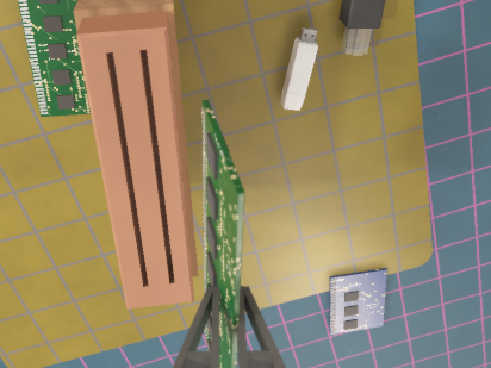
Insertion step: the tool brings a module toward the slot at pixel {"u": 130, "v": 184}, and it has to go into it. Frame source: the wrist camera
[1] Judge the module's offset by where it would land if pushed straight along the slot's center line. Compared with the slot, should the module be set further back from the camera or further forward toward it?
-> Further back
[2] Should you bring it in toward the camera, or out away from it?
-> Out away from it
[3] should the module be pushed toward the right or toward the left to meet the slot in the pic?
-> toward the left
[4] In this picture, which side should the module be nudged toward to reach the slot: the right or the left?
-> It should be nudged toward the left.
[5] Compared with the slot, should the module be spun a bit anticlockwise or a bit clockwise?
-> anticlockwise
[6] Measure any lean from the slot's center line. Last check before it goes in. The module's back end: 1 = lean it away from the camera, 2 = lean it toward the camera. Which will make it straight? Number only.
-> 2
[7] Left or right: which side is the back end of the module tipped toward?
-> Right
